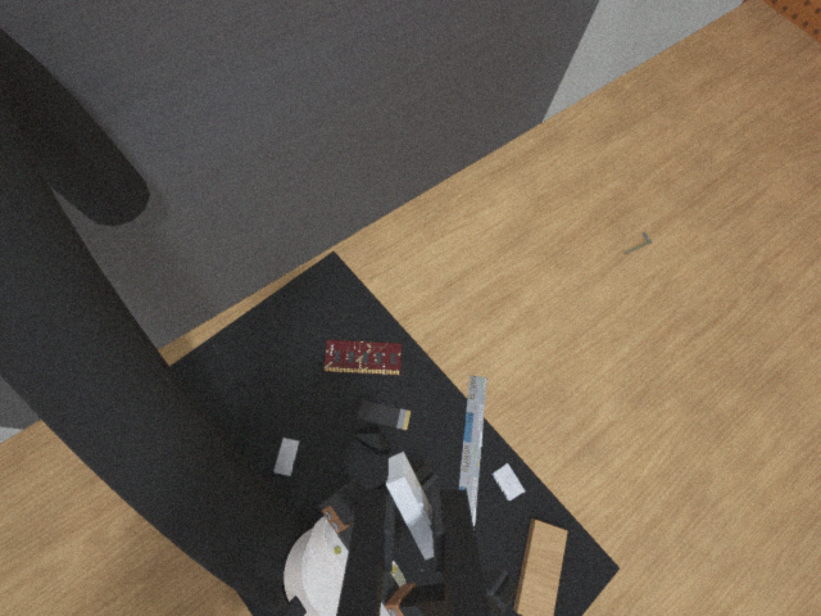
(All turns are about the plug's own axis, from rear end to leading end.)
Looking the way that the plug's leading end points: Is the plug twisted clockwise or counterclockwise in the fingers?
Counterclockwise
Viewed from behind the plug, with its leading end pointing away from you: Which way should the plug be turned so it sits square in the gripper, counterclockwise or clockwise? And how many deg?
Clockwise, 25 degrees
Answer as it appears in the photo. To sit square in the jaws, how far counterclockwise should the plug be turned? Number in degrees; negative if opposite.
-25
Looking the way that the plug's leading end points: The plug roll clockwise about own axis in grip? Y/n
No
